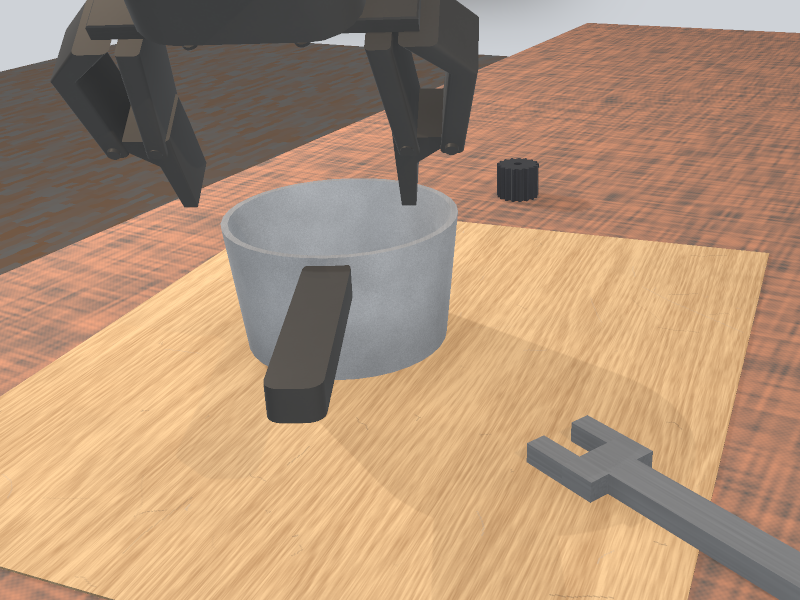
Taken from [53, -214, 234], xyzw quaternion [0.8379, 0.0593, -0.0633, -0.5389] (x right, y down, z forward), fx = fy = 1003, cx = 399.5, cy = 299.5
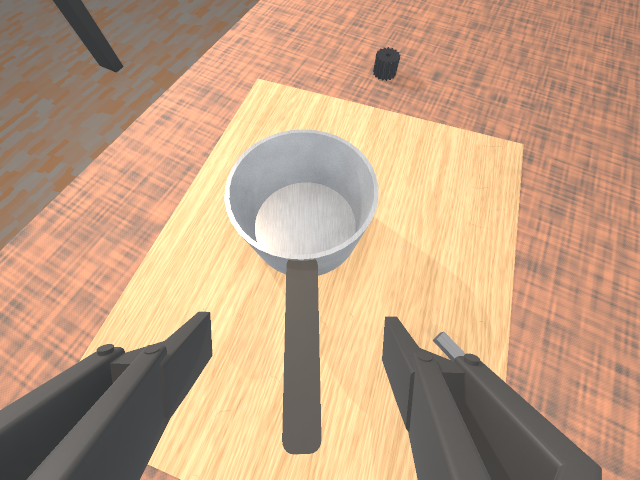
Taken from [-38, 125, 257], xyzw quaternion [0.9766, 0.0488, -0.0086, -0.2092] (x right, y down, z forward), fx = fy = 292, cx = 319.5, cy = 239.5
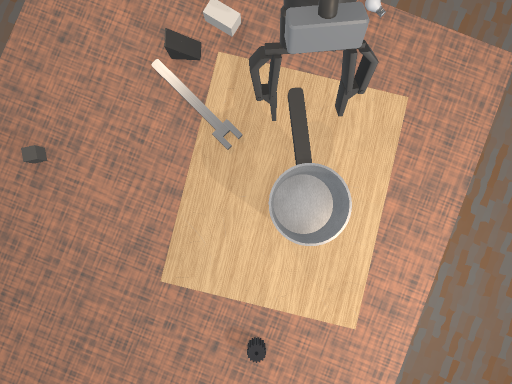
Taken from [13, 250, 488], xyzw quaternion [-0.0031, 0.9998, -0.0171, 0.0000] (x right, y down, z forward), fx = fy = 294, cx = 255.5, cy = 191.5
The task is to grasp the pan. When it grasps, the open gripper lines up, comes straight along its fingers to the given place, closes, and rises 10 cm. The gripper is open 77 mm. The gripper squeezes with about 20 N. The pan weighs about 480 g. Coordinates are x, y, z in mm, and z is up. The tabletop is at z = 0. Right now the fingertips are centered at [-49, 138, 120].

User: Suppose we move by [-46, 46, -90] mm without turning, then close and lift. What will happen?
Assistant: A finger hits the pan on the way in.
